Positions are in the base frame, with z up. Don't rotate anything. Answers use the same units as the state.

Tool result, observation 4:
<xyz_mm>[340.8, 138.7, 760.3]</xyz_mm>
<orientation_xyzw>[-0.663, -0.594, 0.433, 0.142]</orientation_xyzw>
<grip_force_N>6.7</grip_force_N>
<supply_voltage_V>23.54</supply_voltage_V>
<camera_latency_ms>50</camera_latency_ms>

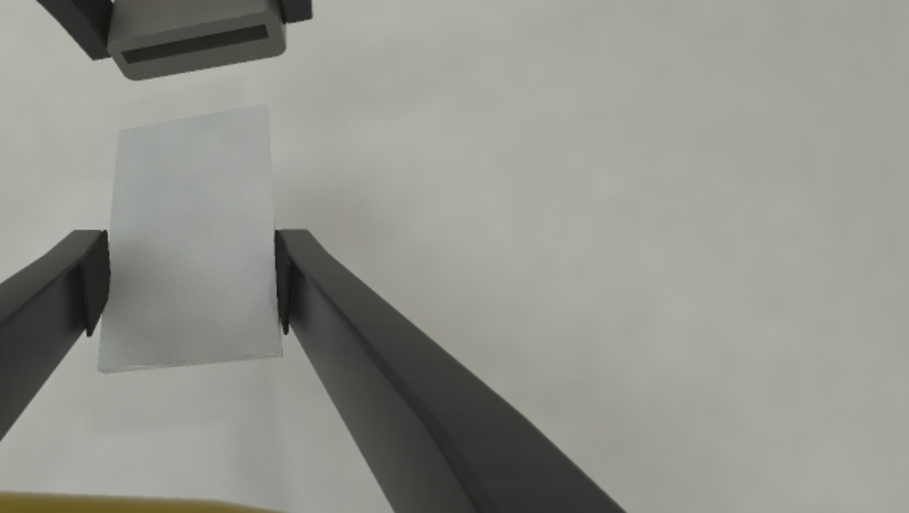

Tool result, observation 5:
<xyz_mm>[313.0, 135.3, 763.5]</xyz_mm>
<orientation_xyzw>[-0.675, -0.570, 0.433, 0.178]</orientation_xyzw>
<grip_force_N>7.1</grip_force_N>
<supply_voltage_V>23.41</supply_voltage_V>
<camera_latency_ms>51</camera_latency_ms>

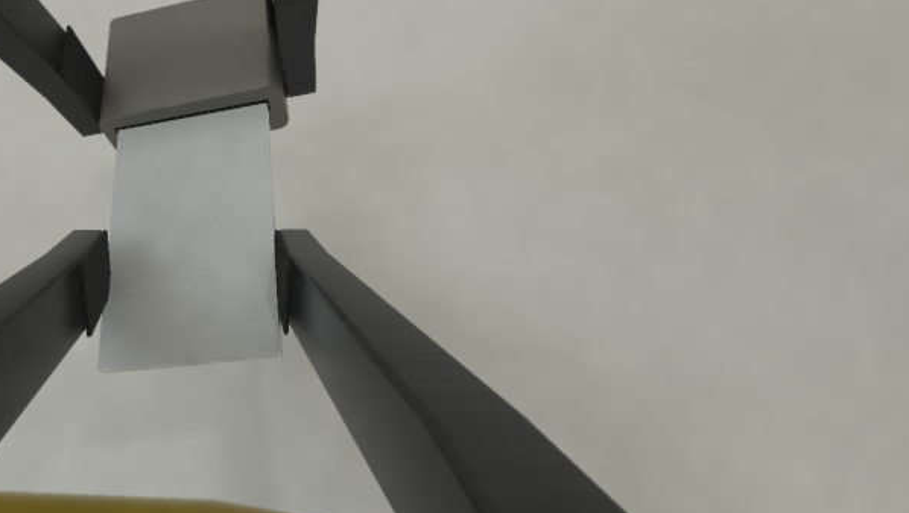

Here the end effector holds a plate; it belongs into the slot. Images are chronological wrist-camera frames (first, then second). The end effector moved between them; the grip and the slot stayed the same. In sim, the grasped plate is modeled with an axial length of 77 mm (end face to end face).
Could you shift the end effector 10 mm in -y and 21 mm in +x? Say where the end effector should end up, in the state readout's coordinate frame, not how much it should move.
[334.0, 125.3, 763.5]
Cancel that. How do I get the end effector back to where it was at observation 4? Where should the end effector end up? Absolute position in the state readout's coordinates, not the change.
[340.8, 138.7, 760.3]
